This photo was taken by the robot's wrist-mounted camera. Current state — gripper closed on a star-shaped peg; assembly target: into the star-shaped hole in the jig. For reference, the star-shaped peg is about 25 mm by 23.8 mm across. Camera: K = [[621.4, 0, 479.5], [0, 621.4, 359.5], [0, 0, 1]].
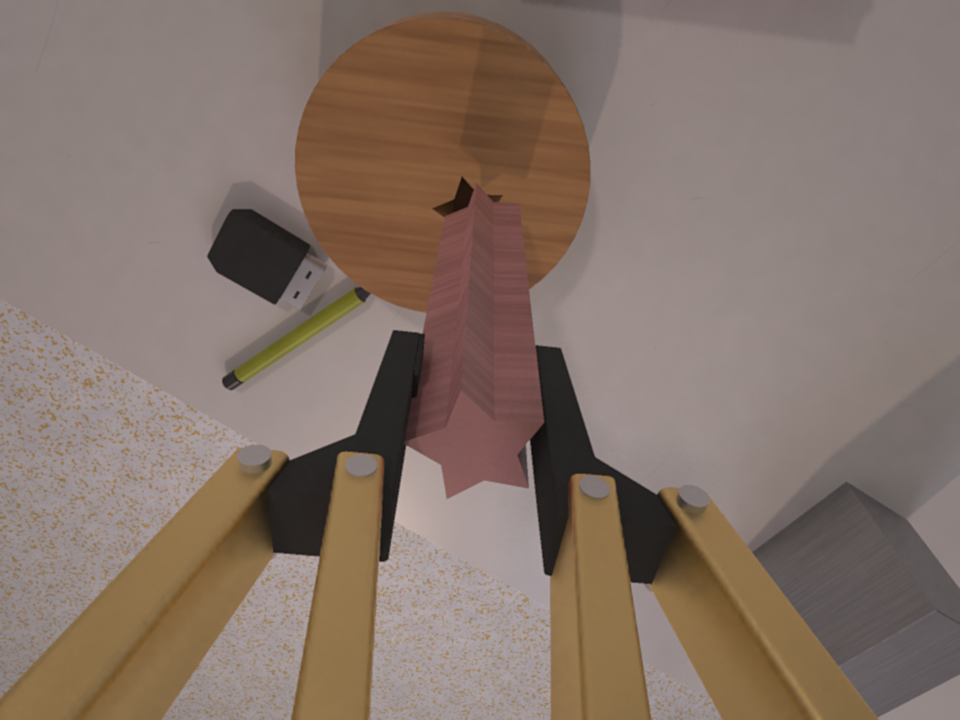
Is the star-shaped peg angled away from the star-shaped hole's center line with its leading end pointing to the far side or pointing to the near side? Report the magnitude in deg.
0°
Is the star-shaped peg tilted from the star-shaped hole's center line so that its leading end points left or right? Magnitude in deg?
1° right
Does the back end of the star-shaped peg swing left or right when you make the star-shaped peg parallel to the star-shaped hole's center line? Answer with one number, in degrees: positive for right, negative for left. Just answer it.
1
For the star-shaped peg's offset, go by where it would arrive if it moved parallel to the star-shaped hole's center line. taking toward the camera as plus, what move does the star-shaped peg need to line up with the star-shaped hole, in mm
-2.1 mm
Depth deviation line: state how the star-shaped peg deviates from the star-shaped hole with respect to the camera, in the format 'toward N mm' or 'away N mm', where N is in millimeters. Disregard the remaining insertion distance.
toward 2.1 mm
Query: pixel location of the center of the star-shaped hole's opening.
[469, 213]
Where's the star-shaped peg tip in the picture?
[484, 221]
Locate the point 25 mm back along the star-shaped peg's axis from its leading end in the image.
[483, 250]
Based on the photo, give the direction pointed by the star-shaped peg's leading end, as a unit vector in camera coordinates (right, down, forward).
[0.02, -0.53, 0.84]
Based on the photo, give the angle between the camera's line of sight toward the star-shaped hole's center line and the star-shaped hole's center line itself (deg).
19
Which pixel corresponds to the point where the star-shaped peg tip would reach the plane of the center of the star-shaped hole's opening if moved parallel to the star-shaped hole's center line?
[484, 207]
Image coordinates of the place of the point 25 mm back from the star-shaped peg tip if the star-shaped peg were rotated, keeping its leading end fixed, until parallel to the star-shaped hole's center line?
[484, 250]
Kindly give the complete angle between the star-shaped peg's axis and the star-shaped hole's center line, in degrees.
1
